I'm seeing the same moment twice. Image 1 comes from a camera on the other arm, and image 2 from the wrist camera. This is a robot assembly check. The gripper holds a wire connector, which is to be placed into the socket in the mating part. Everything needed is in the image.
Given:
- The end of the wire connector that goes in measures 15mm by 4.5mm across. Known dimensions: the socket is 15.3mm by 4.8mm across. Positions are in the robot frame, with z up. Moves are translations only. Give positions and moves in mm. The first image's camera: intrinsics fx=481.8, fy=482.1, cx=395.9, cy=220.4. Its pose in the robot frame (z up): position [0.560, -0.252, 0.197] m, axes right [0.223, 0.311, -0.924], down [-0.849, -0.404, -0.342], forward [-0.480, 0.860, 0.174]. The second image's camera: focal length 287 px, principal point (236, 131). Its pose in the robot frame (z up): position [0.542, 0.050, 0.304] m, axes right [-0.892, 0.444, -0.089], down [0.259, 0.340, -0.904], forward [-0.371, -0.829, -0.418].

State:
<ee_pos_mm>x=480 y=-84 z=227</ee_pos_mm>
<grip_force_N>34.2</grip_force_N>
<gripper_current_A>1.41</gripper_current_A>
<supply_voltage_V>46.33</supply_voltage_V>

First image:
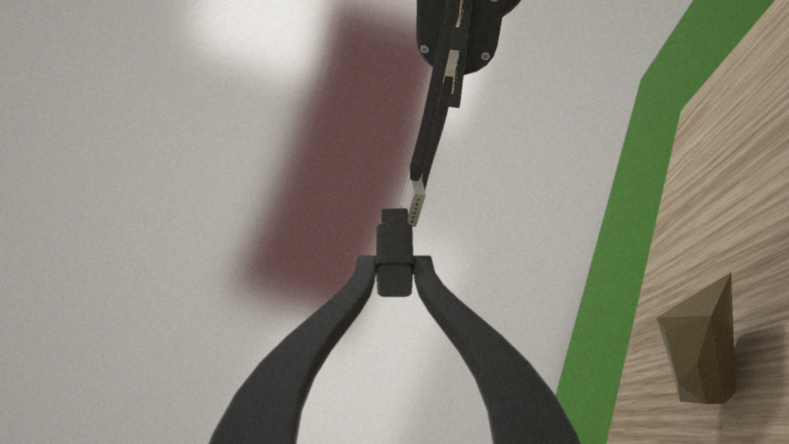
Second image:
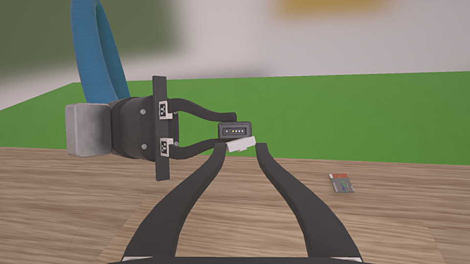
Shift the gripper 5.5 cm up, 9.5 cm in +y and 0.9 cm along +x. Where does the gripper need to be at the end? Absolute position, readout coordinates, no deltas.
x=489 y=11 z=282

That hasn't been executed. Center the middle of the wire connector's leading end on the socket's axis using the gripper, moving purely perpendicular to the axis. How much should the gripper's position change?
x=-2 y=-2 z=7
